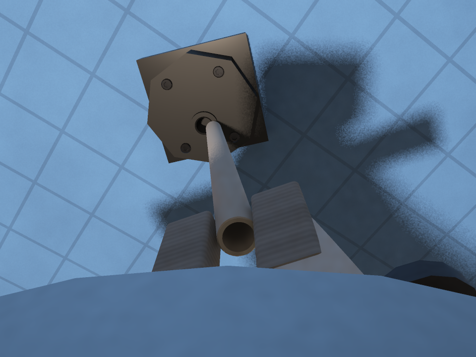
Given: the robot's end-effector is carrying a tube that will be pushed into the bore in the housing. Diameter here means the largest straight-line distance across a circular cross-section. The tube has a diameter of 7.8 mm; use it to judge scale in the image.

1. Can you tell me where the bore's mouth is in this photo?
[204, 125]

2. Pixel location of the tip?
[213, 128]

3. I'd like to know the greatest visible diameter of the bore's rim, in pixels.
16

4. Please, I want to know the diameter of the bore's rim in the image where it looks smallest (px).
15

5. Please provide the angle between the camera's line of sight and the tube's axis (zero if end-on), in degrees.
8

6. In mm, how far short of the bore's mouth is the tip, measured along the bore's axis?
6.3 mm

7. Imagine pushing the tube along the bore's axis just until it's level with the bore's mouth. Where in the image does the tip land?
[214, 125]

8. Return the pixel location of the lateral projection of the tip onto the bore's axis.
[203, 128]

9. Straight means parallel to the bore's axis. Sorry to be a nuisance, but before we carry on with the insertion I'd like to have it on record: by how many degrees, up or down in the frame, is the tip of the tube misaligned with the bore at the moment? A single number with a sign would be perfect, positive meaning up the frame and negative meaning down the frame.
-6°
